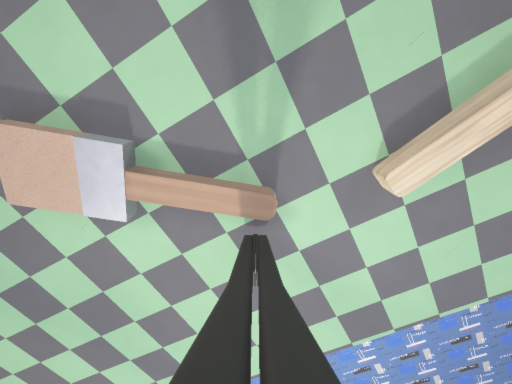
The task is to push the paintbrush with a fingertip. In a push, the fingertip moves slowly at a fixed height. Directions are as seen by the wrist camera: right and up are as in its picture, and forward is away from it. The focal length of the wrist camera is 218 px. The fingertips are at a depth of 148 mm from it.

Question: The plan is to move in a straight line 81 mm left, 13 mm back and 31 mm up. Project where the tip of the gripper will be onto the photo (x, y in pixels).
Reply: (124, 195)

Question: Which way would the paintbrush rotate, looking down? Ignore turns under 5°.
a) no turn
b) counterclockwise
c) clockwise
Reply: a
